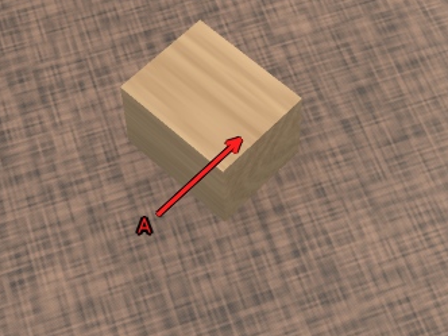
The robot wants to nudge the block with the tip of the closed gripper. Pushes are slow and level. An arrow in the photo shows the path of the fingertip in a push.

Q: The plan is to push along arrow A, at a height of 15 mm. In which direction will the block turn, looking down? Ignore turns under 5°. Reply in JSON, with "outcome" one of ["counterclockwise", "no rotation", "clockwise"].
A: {"outcome": "counterclockwise"}
